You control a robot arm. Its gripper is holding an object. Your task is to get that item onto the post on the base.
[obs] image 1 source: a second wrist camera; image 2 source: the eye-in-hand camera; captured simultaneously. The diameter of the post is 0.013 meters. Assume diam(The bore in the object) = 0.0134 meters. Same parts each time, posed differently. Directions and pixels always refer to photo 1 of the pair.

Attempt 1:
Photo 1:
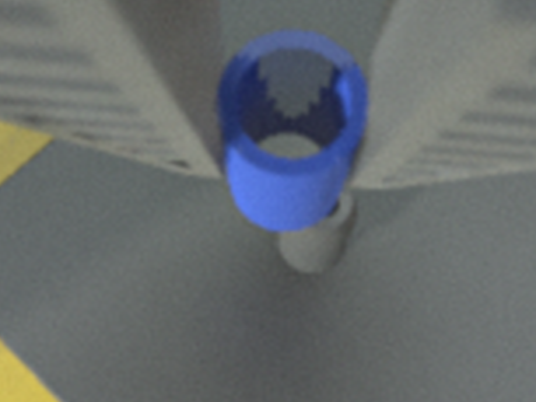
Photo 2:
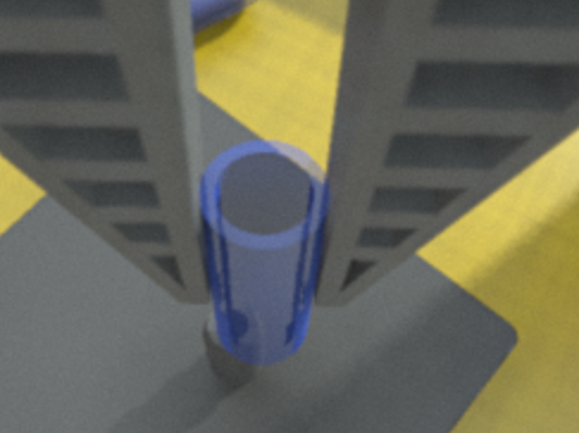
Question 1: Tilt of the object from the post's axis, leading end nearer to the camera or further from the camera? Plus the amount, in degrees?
Further, 5.8 deg

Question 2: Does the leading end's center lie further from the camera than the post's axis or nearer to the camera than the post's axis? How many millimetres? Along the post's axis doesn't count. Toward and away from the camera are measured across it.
Further, 1 mm
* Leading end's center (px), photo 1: x=286, y=175
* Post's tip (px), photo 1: x=321, y=199
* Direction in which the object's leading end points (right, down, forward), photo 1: [-0.11, 0.29, 0.95]

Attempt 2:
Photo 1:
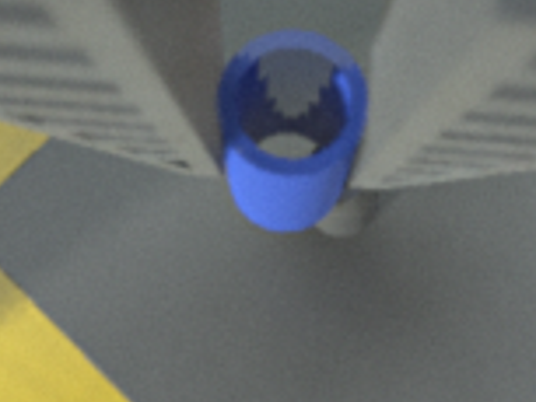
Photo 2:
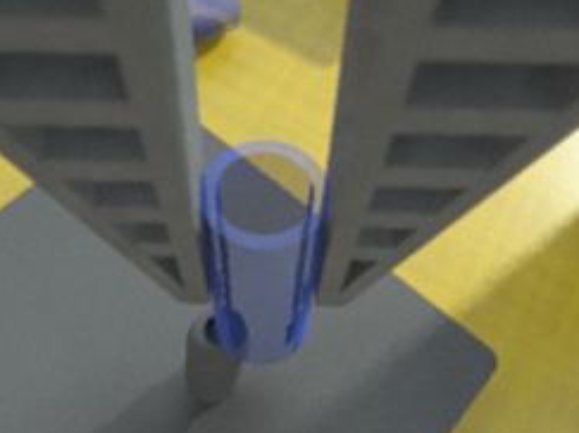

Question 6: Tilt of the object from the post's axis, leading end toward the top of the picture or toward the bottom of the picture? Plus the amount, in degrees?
Up, 0.7 deg

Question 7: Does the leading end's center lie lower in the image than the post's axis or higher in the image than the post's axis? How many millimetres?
Lower, 1 mm
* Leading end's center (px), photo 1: x=286, y=175
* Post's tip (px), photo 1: x=337, y=170
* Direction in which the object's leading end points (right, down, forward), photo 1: [-0.11, 0.29, 0.95]
